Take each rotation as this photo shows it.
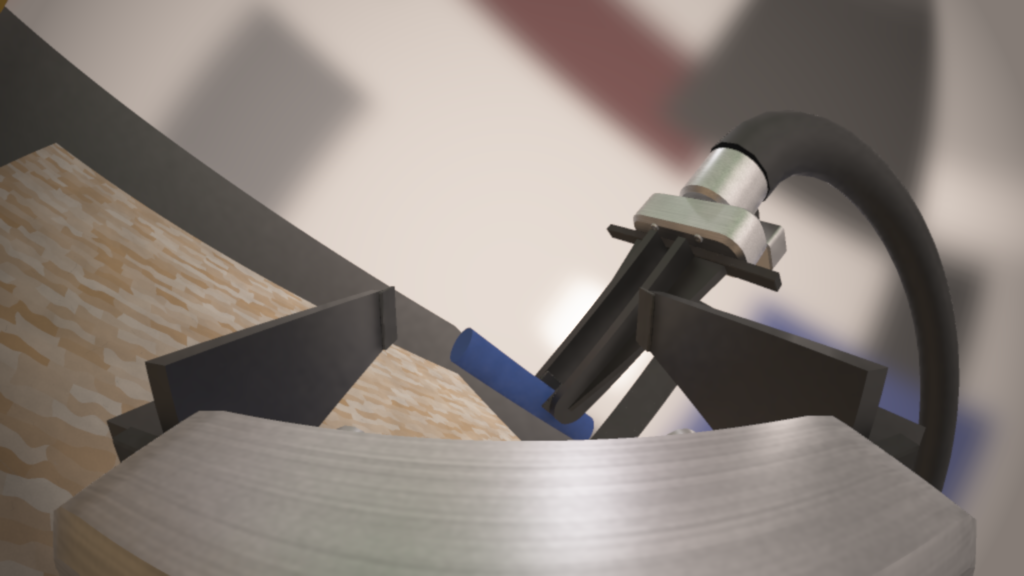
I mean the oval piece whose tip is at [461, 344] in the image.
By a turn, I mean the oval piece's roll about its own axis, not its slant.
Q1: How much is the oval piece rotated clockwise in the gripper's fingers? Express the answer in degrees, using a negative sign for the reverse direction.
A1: -30

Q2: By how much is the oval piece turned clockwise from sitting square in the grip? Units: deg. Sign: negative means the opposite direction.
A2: -30
